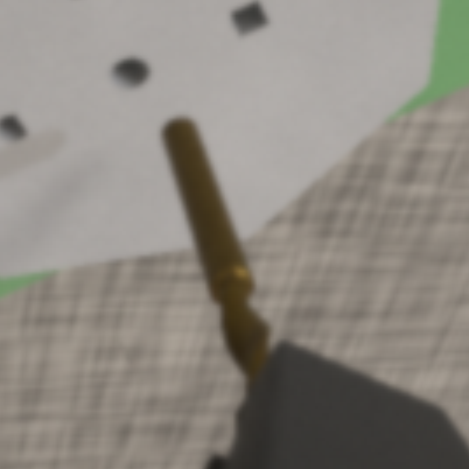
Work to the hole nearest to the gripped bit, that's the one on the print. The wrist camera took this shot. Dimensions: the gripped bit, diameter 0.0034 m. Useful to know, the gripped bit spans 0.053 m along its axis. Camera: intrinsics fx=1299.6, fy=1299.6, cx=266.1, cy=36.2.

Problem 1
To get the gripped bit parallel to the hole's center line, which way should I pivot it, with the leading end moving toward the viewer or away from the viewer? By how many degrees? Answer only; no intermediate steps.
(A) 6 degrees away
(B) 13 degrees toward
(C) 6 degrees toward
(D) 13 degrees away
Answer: B

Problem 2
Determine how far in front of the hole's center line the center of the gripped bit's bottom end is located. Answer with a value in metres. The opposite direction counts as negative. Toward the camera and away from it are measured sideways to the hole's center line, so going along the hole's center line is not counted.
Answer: -0.002

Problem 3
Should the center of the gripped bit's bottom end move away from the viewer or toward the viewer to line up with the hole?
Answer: toward

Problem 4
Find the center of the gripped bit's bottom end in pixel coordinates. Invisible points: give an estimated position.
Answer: (179, 132)

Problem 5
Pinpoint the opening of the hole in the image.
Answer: (130, 73)

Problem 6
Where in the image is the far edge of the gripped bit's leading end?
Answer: (183, 147)

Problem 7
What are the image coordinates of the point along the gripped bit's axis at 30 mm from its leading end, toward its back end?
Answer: (250, 341)

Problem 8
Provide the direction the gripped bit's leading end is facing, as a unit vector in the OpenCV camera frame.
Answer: [-0.22, -0.41, 0.89]

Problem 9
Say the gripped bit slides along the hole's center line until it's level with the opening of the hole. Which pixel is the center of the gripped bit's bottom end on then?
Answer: (165, 80)
